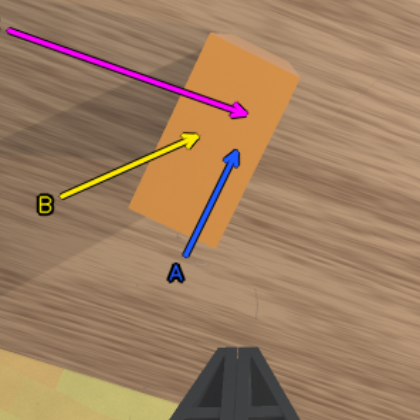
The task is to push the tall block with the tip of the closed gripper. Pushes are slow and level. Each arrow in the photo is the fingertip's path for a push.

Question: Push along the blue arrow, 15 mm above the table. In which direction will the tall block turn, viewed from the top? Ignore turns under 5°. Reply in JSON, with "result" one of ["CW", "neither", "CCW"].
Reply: {"result": "CCW"}
